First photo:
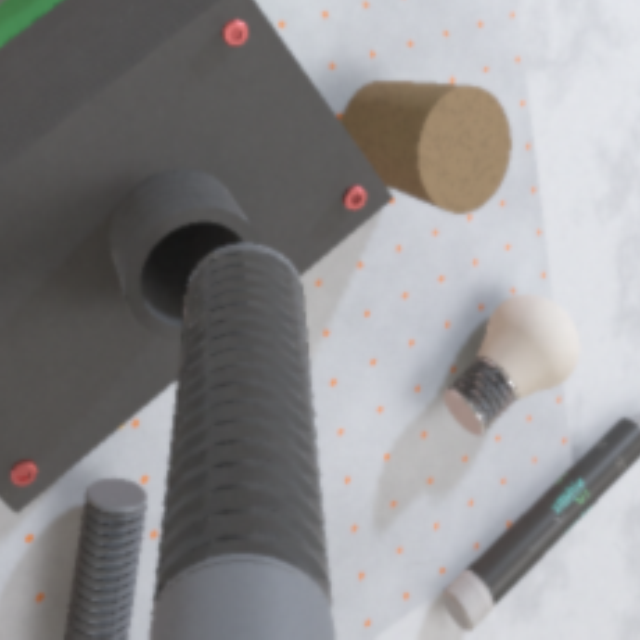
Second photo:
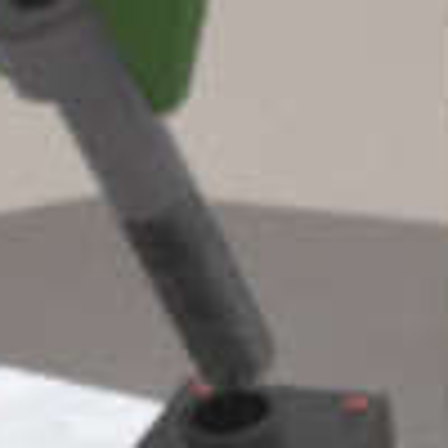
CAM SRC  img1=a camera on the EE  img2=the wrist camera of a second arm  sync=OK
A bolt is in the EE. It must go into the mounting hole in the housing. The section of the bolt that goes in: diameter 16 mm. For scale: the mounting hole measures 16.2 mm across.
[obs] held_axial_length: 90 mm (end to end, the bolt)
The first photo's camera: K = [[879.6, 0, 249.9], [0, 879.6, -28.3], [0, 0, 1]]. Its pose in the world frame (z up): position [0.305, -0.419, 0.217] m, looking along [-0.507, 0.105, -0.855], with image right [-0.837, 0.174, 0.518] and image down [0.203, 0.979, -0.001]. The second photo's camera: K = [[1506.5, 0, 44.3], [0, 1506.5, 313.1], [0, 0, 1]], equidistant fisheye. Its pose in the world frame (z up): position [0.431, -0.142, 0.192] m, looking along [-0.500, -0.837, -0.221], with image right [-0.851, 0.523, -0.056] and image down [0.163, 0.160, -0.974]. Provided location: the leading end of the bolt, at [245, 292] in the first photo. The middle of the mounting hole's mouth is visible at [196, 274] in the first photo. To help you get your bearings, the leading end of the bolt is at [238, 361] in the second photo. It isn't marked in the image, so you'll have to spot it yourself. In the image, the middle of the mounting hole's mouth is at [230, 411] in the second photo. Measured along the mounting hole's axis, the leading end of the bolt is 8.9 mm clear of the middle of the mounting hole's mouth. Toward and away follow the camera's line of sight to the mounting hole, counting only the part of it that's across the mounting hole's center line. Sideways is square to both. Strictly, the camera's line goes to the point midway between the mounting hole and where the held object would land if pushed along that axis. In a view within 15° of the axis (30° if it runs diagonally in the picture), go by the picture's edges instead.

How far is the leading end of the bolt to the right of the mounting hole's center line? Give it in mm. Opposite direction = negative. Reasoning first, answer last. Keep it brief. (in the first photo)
Tip at [245, 292], mounting hole at [196, 274]
Gap along the axis ≈ 8.9 mm
Pushed straight in, it lands at [226, 259]
Its miss has a component of 34.0 px right
Scale that way ≈ 7.16 px/mm
Offset = 34.0 / 7.16 = 4.7 mm
So: +4.7
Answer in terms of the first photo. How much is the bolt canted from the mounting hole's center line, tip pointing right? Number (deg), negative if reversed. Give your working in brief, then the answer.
Tip at [245, 292]
30 mm back along its center line: [243, 478]
If it were straight, that would be at [333, 446]
The difference has a component of 95.1 px left
At about 10.16 px/mm, that's 95.1 / 10.16 = 9.4 mm
Its rear end leans asin(9.4 / 30) = 18° that way, so its tip points right
So: +18
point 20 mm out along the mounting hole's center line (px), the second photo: [215, 323]
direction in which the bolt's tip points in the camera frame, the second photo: [0.42, 0.68, 0.60]
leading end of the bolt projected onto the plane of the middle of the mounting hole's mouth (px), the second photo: [244, 399]
